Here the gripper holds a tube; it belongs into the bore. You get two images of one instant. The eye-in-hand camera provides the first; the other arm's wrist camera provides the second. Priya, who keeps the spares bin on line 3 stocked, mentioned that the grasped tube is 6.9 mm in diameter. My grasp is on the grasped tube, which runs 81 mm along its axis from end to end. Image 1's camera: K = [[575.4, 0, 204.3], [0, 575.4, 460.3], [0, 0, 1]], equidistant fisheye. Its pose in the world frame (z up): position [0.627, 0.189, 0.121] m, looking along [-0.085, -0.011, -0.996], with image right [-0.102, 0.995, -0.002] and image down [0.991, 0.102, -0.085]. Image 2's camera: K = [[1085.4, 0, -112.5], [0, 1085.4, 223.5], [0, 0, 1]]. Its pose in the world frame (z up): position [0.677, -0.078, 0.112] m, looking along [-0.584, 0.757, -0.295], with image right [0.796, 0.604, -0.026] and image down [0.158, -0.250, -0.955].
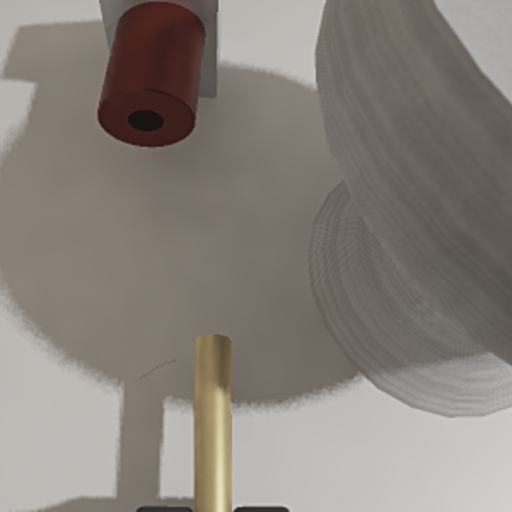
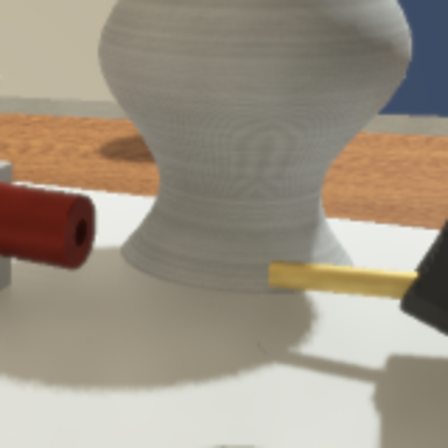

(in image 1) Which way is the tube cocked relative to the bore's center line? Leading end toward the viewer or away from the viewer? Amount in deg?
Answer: Away, 4.0°
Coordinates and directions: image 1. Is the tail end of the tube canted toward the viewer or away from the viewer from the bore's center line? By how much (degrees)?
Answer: Toward, 4.0°
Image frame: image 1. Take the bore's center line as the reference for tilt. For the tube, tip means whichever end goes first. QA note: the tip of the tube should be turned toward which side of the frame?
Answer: Right
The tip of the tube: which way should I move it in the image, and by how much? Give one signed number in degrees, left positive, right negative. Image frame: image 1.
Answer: -3.9°
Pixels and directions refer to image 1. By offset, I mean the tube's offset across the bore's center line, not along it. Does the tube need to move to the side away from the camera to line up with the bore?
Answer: No
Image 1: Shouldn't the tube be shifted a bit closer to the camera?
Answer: Yes
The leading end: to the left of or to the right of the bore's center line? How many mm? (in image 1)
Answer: Right, 18 mm
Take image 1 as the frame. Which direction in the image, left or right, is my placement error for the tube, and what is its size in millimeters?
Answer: Right, 18 mm
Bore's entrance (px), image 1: (145, 120)
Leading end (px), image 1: (212, 340)
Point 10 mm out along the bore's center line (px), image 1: (139, 158)
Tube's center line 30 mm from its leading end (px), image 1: (213, 499)
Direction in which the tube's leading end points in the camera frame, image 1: [0.00, -0.99, 0.15]
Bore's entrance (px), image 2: (81, 232)
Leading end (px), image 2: (271, 273)
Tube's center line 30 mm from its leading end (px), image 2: (400, 285)
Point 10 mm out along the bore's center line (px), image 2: (116, 238)
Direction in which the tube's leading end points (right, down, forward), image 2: [-0.85, -0.07, 0.52]
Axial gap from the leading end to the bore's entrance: 45 mm
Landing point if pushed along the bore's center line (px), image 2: (107, 244)
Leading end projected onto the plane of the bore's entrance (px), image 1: (227, 146)
